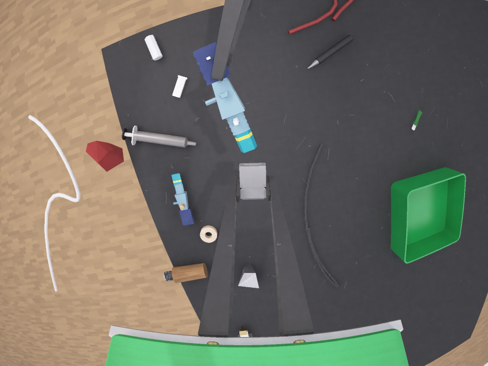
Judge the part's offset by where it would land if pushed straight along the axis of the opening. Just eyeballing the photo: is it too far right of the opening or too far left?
It's too far left.
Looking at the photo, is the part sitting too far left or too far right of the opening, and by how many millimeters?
Too far left, 1.8 mm
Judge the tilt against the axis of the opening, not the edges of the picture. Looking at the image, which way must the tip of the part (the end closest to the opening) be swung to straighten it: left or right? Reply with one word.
left
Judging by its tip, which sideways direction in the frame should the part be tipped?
Left
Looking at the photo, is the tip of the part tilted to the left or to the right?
To the right.
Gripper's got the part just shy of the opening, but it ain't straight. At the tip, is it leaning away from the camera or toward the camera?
Away
